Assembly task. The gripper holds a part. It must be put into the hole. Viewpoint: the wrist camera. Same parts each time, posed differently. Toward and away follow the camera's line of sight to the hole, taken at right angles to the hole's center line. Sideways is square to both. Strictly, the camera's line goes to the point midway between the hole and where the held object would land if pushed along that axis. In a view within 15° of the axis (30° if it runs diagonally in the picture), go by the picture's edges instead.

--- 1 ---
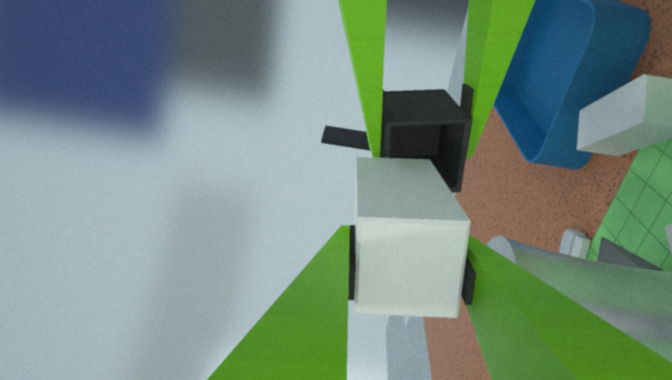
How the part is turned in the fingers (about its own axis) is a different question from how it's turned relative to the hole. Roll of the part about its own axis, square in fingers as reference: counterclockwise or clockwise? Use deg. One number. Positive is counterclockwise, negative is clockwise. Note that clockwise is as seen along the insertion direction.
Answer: 0

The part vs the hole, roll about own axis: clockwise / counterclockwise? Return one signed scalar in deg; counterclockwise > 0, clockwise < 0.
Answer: -3

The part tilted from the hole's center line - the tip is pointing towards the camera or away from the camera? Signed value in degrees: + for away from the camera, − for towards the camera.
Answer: 13

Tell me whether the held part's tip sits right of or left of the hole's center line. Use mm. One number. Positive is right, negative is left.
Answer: -21.4

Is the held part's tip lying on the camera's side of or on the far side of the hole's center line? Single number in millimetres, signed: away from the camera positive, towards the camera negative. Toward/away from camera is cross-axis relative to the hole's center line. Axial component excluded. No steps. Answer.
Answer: 5.8

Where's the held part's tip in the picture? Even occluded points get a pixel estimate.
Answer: [390, 192]

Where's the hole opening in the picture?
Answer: [425, 159]

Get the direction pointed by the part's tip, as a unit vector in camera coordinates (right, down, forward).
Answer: [0.03, -0.31, 0.95]

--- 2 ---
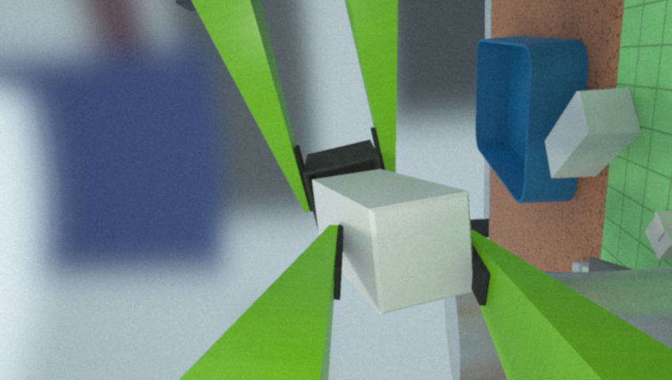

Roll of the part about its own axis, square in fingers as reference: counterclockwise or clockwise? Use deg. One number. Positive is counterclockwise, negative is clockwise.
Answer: 9

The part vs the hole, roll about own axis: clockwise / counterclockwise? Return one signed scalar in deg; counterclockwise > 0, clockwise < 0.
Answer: -8

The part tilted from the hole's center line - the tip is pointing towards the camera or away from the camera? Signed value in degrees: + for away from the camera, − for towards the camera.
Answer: 6

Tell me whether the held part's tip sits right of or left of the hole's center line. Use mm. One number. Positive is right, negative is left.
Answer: 0.0

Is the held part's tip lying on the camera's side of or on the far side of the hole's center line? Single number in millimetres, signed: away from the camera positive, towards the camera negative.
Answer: -0.1

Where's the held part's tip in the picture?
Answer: [350, 208]

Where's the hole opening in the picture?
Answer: [349, 200]

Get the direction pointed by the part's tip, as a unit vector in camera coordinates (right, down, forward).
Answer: [-0.29, -0.14, 0.95]

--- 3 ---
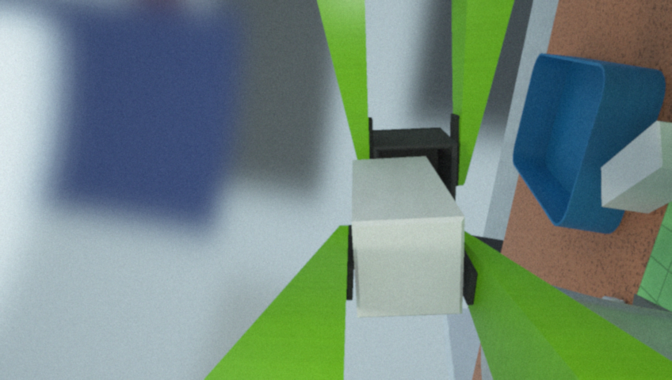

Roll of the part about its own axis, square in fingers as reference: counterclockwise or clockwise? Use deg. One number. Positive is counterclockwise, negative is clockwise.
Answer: 5

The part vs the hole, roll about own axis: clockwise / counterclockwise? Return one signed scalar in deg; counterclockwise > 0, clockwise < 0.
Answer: 1

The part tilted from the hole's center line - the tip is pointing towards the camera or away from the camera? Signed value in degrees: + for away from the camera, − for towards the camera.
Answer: -1

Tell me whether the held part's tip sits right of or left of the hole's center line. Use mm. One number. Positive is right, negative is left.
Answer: -12.5

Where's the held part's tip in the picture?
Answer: [389, 192]

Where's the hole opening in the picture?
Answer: [415, 185]

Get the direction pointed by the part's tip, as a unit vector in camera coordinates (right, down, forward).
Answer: [0.03, -0.31, 0.95]

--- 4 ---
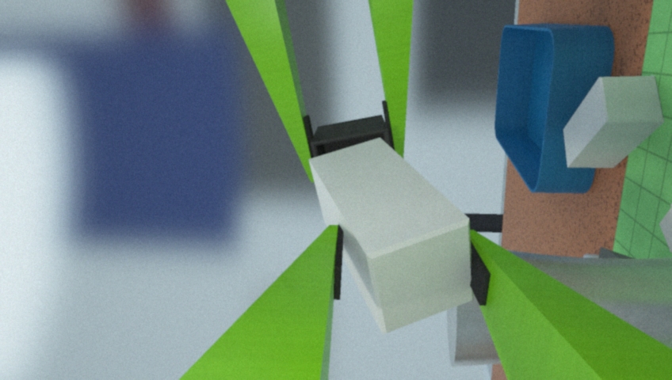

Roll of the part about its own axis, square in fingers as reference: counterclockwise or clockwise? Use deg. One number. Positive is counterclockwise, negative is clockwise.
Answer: 13

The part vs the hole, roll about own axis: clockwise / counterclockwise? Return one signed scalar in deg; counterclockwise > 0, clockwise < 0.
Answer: 1

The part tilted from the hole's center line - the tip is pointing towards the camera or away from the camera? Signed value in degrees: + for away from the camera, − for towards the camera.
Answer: -9

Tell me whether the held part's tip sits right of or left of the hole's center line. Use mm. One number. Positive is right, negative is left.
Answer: -2.4

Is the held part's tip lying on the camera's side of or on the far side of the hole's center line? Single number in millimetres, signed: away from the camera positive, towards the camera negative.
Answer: -1.4

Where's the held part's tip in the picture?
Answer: [350, 179]

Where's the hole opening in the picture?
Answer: [355, 172]

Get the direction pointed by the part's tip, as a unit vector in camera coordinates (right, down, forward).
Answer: [-0.29, -0.43, 0.86]

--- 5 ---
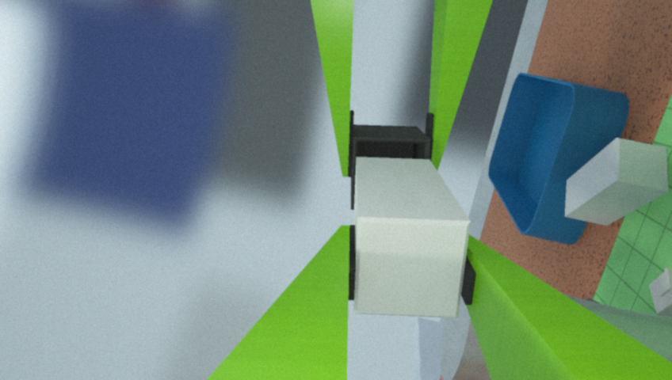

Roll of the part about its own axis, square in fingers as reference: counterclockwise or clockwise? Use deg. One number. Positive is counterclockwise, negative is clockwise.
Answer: 0

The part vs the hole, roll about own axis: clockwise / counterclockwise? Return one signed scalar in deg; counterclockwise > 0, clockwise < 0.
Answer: 0

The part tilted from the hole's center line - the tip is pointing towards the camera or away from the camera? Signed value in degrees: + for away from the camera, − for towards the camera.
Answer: -2

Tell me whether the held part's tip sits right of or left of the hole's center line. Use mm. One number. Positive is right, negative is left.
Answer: -2.2

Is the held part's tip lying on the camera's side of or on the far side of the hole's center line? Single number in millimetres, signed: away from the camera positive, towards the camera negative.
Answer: 3.3

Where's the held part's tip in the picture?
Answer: [390, 192]

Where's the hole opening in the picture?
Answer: [389, 175]

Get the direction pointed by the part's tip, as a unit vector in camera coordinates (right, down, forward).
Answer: [0.03, -0.31, 0.95]

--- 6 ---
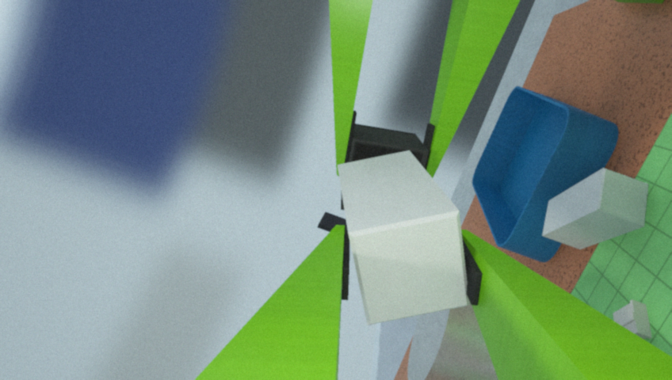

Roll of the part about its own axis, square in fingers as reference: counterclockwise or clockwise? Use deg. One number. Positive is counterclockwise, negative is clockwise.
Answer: 13

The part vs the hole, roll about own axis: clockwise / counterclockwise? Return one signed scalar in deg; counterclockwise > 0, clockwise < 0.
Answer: 20

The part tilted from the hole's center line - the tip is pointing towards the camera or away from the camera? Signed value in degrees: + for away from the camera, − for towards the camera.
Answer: -2

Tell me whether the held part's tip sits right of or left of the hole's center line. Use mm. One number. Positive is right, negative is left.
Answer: -3.4

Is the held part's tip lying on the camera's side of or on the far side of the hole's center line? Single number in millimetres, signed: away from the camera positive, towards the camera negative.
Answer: -1.4

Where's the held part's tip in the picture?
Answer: [378, 190]

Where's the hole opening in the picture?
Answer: [383, 181]

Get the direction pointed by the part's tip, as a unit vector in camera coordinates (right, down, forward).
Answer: [-0.05, -0.32, 0.95]

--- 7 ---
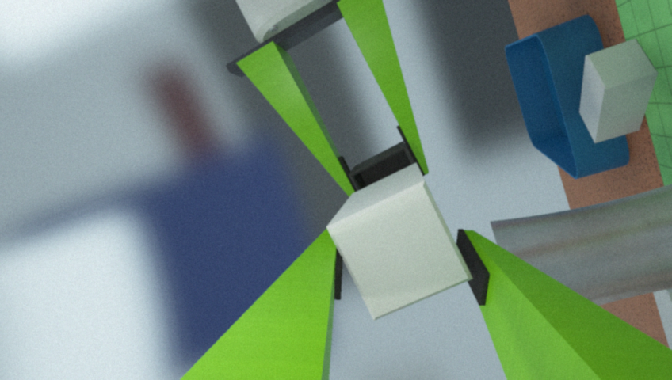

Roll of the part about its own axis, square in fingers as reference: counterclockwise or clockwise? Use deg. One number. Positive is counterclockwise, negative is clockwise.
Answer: 29

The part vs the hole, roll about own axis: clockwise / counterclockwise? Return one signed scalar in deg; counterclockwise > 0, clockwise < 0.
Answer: -1

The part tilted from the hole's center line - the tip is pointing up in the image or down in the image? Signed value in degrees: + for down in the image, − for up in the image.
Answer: 2

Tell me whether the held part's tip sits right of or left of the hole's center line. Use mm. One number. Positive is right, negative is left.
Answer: 3.5

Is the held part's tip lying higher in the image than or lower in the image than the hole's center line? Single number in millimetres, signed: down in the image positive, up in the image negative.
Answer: 1.6

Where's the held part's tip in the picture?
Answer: [399, 209]

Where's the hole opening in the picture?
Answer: [391, 188]

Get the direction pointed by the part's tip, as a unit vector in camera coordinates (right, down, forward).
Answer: [0.13, -0.13, 0.98]

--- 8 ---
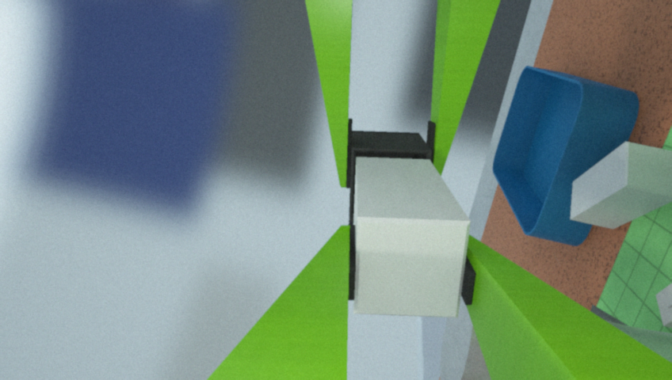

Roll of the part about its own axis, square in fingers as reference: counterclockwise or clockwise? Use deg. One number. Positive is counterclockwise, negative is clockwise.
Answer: 0

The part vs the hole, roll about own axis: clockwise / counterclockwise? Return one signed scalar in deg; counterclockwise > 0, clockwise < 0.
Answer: 0

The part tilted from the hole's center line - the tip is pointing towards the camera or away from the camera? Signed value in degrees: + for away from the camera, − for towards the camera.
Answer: 0

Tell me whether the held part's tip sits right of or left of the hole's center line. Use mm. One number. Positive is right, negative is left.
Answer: 0.0

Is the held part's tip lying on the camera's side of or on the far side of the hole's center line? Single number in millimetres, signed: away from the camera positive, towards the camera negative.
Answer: 0.0

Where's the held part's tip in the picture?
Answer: [390, 192]

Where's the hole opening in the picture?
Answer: [389, 187]

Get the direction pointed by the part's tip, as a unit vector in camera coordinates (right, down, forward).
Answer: [0.03, -0.31, 0.95]
